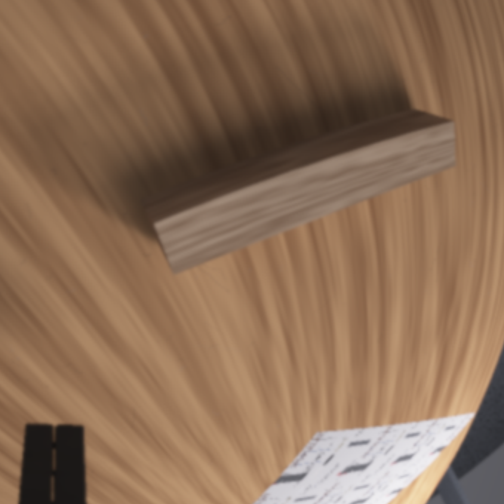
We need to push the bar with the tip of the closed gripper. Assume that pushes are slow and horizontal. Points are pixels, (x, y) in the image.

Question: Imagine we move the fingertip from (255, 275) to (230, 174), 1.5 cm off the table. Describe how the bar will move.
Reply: It slides, and turns clockwise by about 25° (seen from above).
